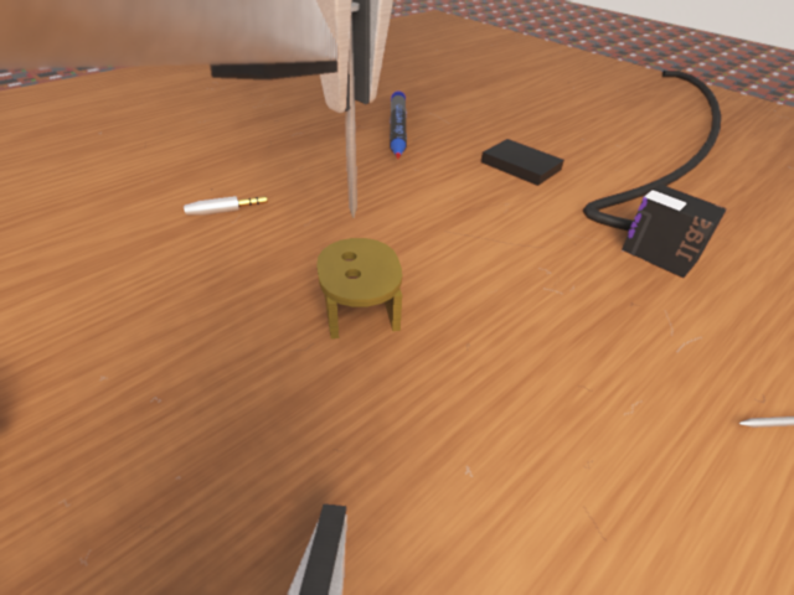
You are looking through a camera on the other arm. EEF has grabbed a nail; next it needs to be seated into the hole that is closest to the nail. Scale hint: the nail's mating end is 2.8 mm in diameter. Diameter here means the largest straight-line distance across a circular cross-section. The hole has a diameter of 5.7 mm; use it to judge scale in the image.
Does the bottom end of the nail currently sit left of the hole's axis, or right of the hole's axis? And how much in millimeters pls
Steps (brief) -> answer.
Tip at (353, 218), hole at (353, 274)
Gap along the axis ≈ 23.2 mm
Pushed straight in, it lands at (355, 274)
Its miss has a component of 1.9 px right
Scale that way ≈ 2.85 px/mm
Offset = 1.9 / 2.85 = 0.7 mm
Answer: right, 0.7 mm
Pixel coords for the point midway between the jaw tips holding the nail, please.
(351, 104)
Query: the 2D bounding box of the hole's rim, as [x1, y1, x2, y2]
[344, 269, 361, 279]
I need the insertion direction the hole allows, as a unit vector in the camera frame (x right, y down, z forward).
[-0.03, 0.74, 0.67]
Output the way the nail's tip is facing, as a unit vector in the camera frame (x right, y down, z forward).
[-0.03, 0.75, 0.67]
